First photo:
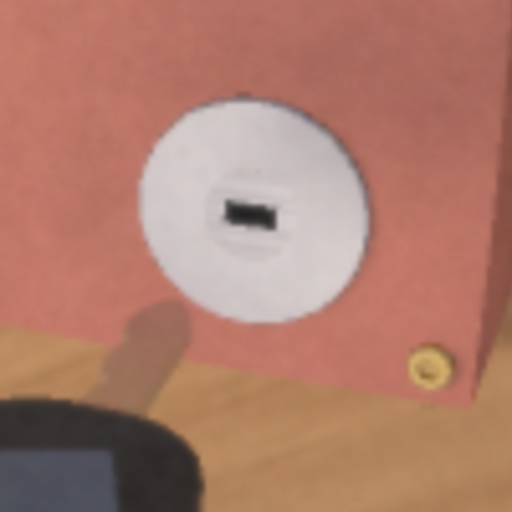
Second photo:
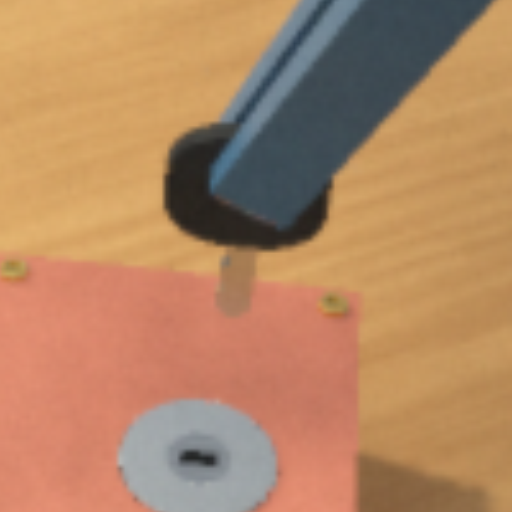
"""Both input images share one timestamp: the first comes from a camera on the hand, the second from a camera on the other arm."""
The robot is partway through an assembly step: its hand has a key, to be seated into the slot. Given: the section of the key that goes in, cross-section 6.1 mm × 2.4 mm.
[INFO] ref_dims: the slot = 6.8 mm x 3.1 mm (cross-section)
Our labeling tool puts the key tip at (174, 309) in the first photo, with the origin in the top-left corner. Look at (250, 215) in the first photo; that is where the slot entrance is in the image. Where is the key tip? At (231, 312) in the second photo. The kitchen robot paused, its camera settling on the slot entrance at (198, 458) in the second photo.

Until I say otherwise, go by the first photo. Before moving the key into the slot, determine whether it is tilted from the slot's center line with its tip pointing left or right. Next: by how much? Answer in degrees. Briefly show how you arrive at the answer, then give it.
Tip at (174, 309)
20 mm back along its center line: (100, 420)
If it were straight, that would be at (101, 395)
The difference has a component of 0.9 px left
At about 10.33 px/mm, that's 0.9 / 10.33 = 0.1 mm
Its tail end leans asin(0.1 / 20) = 0° that way
So: 0°
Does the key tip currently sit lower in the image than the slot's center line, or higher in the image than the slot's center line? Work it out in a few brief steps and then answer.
Tip at (174, 309), slot at (250, 215)
Gap along the axis ≈ 35.4 mm
Pushed straight in, it lands at (270, 193)
Its miss has a component of 24.8 px toward the top of the picture
Scale that way ≈ 7.59 px/mm
Offset = 24.8 / 7.59 = 3.3 mm
So: higher
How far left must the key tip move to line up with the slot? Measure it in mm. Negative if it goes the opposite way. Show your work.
Tip at (174, 309), slot at (250, 215)
Gap along the axis ≈ 35.4 mm
Pushed straight in, it lands at (270, 193)
Its miss has a component of 18.9 px right
Scale that way ≈ 7.9 px/mm
Offset = 18.9 / 7.9 = 2.4 mm
So: 2.4
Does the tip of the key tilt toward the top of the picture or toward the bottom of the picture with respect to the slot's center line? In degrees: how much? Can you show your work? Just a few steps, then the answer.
Tip at (174, 309)
20 mm back along its center line: (100, 420)
If it were straight, that would be at (101, 395)
The difference has a component of 26.6 px toward the bottom of the picture
At about 9.39 px/mm, that's 26.6 / 9.39 = 2.8 mm
Its tail end leans asin(2.8 / 20) = 8° that way, so its tip points toward the top of the picture
So: up, 8°
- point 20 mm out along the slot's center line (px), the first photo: (198, 277)
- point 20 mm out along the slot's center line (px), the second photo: (208, 385)
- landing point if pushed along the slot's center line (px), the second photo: (212, 446)
